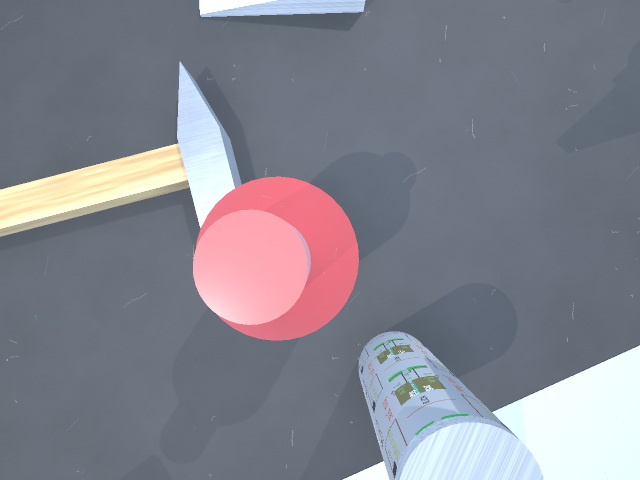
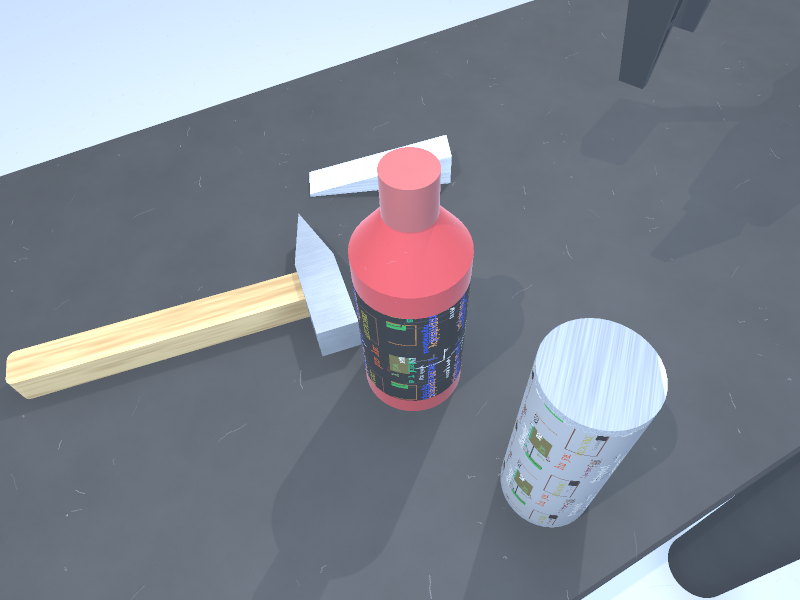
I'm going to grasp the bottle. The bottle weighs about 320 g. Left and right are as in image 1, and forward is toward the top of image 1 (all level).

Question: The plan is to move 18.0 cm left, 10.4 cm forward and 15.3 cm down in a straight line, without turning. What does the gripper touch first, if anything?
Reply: Nothing
